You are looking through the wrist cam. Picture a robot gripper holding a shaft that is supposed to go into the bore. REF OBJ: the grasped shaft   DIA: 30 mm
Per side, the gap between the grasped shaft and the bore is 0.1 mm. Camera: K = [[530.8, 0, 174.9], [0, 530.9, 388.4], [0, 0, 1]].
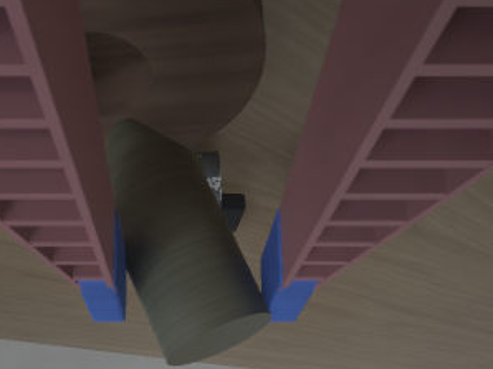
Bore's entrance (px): (96, 79)
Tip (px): (124, 130)
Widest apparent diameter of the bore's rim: 114 px
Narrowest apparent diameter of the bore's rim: 84 px
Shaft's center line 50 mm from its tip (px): (193, 284)
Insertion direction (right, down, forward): [-0.05, -0.98, 0.18]
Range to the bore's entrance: 16.7 cm
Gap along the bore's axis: 9.1 mm
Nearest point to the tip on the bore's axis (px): (97, 109)
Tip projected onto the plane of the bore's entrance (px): (123, 102)
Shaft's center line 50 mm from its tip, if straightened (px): (130, 298)
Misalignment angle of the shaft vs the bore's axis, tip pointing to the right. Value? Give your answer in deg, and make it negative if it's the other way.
-20
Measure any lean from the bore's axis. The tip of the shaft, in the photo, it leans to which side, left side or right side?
left
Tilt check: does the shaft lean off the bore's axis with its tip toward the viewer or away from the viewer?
Away
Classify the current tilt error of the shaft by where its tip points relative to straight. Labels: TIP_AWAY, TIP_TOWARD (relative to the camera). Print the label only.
TIP_AWAY
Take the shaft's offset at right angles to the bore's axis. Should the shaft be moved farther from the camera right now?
No
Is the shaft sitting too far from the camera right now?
Yes
